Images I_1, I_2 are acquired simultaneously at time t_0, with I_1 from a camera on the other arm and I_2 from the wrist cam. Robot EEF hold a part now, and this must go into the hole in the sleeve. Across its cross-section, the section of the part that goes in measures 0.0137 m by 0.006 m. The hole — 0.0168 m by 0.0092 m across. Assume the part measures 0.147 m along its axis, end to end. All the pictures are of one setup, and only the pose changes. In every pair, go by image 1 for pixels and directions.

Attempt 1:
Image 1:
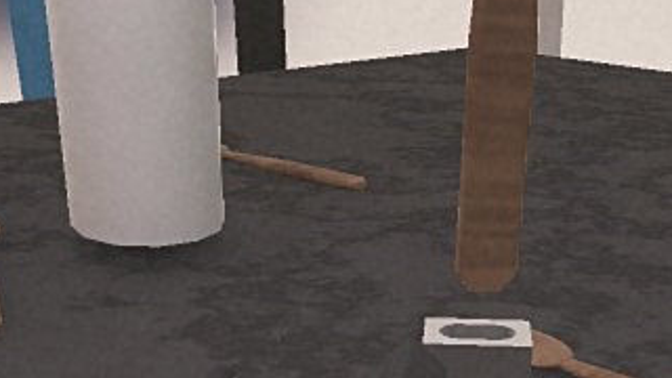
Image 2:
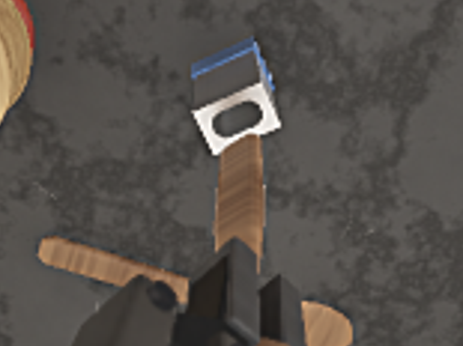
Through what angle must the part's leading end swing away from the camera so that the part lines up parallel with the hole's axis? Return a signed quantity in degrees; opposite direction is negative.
-2
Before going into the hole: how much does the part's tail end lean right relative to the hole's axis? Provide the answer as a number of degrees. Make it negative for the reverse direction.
2
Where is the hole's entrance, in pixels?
[477, 331]
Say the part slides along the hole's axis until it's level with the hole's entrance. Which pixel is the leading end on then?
[483, 324]

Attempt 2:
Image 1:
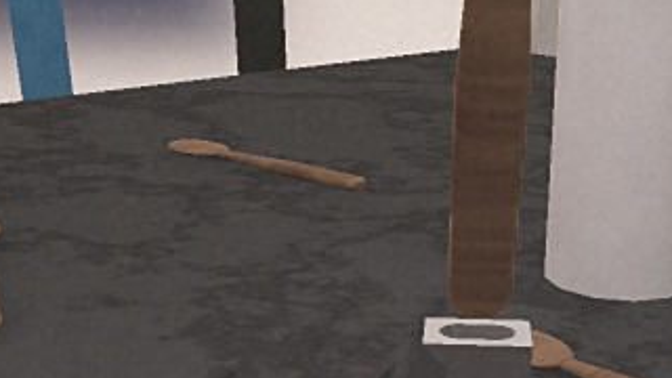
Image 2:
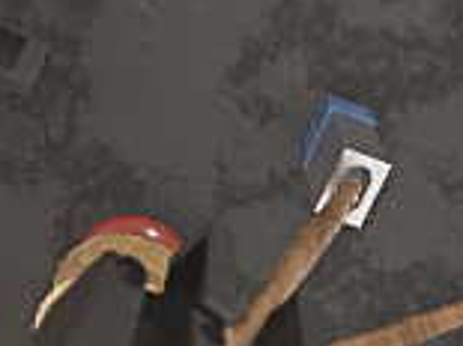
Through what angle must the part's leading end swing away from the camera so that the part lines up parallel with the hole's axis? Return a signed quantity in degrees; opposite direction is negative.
-21
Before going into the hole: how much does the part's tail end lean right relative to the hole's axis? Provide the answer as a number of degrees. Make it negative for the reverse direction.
1
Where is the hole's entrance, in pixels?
[477, 331]
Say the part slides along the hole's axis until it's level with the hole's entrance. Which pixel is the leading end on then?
[477, 334]

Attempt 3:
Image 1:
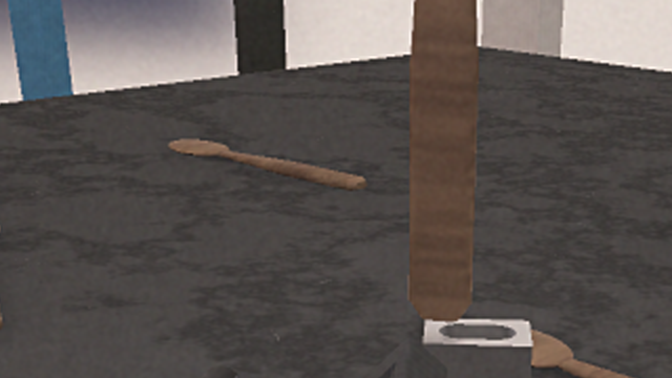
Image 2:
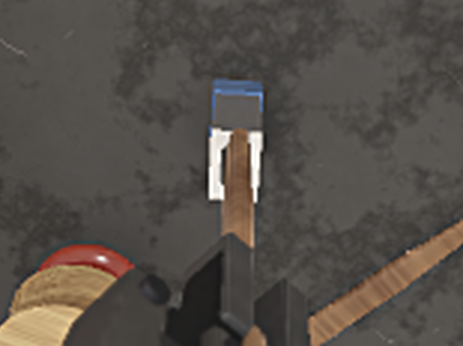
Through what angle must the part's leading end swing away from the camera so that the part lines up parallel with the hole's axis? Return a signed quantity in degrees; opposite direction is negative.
1
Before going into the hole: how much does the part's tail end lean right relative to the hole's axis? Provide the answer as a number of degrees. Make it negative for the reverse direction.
0
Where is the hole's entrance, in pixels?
[477, 331]
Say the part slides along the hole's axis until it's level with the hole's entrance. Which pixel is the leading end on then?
[439, 330]

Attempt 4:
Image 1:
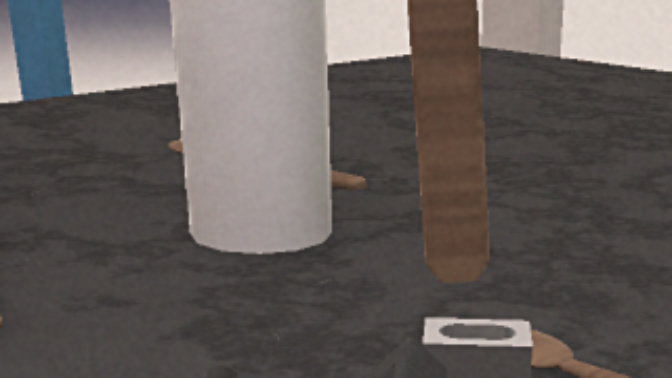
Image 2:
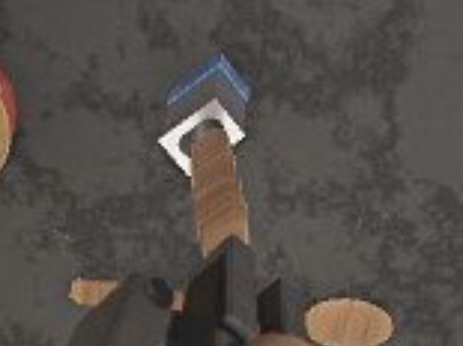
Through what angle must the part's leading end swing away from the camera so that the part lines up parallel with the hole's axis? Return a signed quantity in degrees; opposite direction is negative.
4
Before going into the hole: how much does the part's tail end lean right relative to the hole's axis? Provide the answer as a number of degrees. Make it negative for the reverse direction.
-5
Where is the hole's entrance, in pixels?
[477, 331]
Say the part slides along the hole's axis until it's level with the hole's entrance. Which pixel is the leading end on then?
[457, 333]
